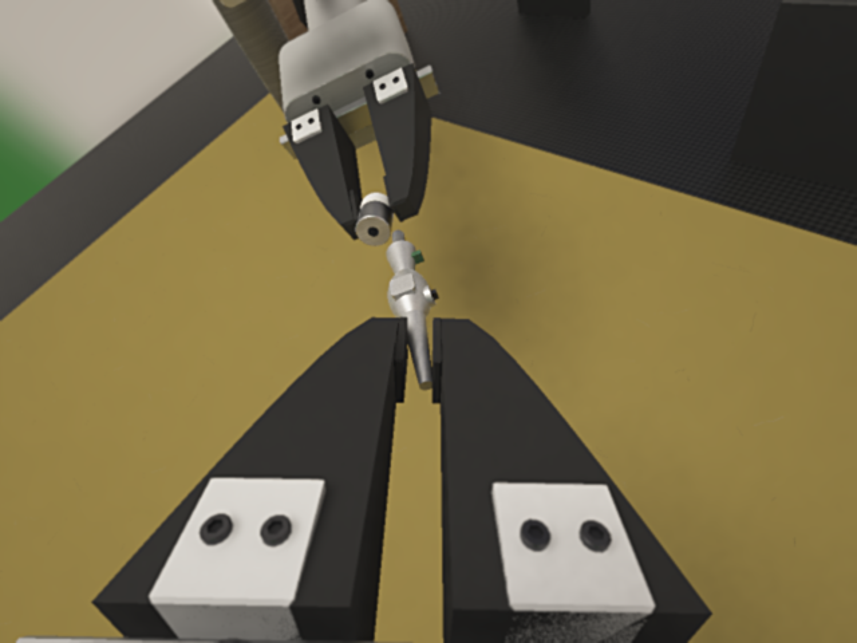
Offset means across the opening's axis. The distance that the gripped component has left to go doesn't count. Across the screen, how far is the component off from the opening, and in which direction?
11 mm to the right
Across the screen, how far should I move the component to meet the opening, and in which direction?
11 mm to the left
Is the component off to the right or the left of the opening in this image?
The right
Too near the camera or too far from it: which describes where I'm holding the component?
Too near the camera.
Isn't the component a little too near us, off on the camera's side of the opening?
Yes
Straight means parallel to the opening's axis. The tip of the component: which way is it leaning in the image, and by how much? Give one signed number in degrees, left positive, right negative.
9°
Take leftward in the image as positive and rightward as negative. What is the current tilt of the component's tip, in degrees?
9°
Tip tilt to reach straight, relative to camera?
4° toward the camera.
